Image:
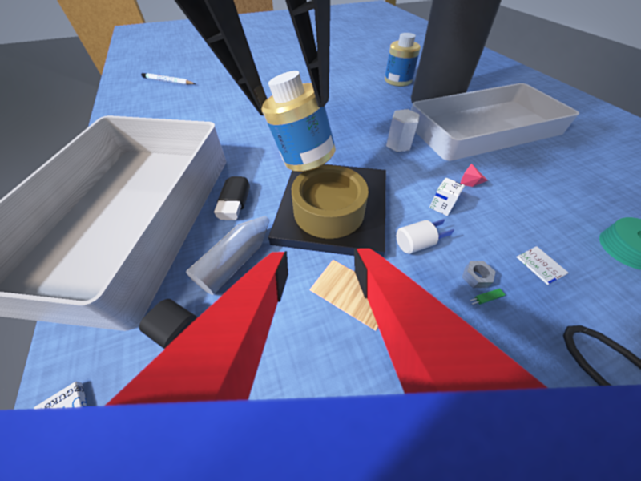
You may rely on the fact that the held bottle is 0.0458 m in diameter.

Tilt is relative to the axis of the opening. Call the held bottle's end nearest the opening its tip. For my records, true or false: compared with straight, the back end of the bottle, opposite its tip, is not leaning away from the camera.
False

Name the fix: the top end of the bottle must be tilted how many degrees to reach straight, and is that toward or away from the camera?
6 degrees toward the camera

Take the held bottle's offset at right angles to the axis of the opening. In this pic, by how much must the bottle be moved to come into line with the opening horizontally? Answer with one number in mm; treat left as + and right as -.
-17 mm

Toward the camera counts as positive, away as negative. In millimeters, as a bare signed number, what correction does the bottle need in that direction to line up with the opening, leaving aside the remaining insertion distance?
26

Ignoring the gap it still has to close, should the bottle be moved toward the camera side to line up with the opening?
Yes

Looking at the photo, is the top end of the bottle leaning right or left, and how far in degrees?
Left, 16°

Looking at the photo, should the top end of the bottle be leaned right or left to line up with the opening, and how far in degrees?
Right, 16°
